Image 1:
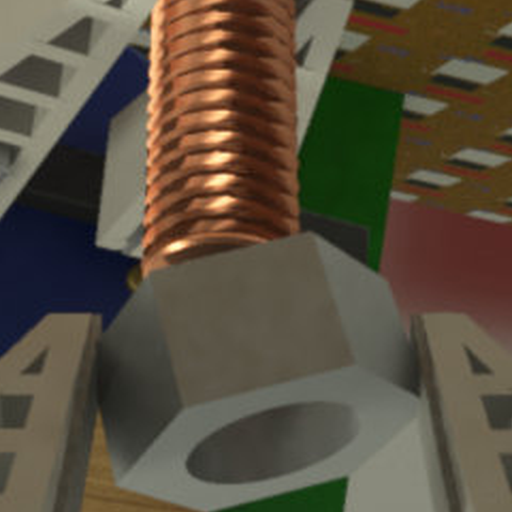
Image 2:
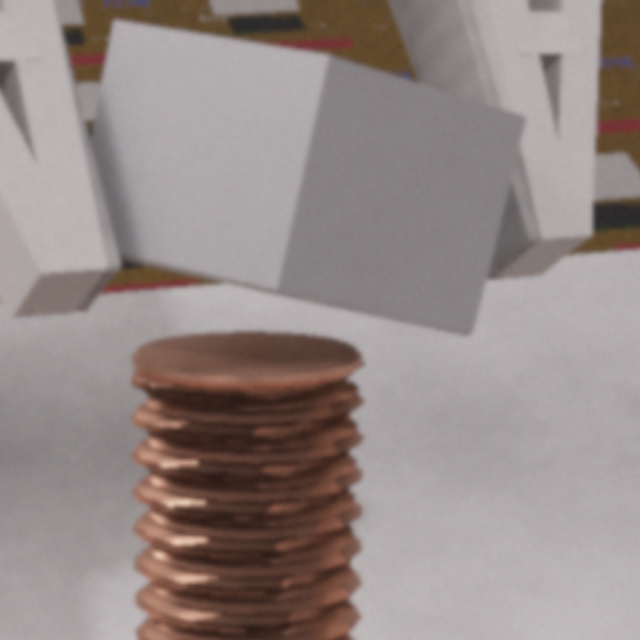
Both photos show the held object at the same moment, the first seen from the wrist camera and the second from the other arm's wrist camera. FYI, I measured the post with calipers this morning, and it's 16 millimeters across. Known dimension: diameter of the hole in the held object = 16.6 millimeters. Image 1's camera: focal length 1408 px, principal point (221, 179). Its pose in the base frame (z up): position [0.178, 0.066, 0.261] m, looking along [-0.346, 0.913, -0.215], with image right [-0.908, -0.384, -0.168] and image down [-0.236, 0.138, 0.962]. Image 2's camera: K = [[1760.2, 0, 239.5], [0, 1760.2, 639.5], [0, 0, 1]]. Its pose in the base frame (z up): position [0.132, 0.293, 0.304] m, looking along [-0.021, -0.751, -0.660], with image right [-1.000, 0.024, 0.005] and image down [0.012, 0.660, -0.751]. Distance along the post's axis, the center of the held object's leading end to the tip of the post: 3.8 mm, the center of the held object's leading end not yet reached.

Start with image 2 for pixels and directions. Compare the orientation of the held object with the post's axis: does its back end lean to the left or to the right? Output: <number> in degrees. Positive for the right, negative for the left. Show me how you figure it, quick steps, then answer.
Leading end at (269, 290)
10 mm back along its center line: (303, 136)
If it were straight, that would be at (269, 132)
The difference has a component of 34.1 px to the right
At about 15.47 px/mm, that's 34.1 / 15.47 = 2.2 mm
Its back end leans asin(2.2 / 10) = 13° that way, so its leading end points to the left
Answer: 13
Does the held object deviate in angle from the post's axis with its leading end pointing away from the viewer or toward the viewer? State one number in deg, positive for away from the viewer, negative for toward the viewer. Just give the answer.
-7
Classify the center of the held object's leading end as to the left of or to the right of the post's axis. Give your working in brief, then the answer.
Leading end at (269, 290), post at (246, 348)
Gap along the axis ≈ 3.8 mm
Pushed straight on, it lands at (269, 346)
Its miss has a component of 22.2 px to the right
Scale that way ≈ 15.0 px/mm
Offset = 22.2 / 15.0 = 1.5 mm
Answer: Right
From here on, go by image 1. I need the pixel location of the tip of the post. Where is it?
(221, 280)
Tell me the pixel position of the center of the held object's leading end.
(237, 315)
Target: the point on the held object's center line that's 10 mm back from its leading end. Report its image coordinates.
(264, 408)
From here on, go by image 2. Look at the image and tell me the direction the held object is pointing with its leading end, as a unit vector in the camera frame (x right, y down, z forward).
[-0.22, 0.95, 0.21]
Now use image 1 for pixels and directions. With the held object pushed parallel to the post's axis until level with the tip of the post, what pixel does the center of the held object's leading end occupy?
(238, 280)
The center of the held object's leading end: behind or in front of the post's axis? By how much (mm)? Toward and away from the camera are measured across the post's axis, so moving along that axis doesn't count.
0.0 mm
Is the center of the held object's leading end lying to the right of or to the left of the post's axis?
Right
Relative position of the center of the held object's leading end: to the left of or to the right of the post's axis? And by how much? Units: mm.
1.7 mm right
